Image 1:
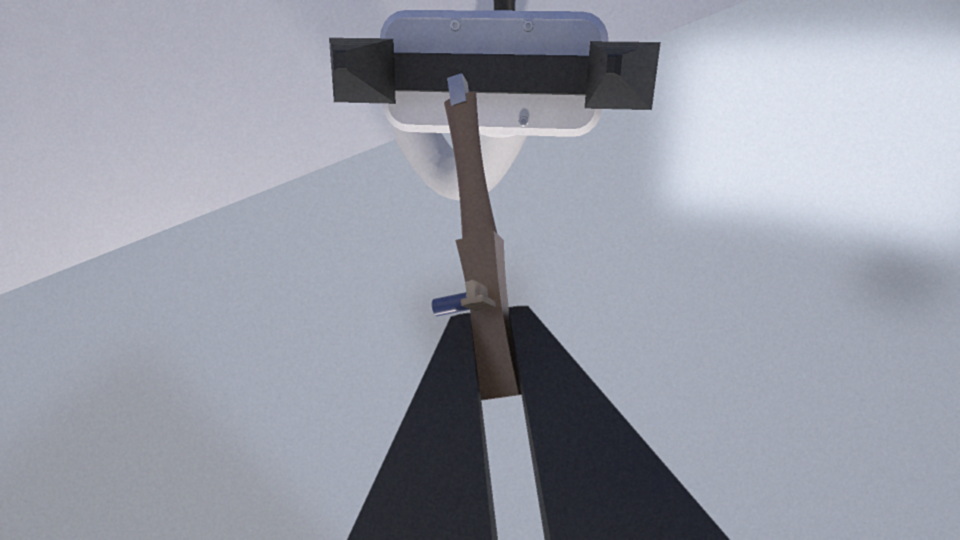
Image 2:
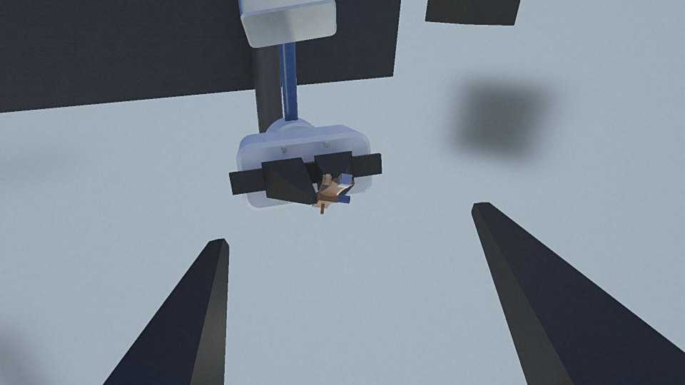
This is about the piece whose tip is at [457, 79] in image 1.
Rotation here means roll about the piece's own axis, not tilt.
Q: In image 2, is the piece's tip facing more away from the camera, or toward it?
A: Toward
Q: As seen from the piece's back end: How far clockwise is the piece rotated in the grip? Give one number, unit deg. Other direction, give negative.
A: -16
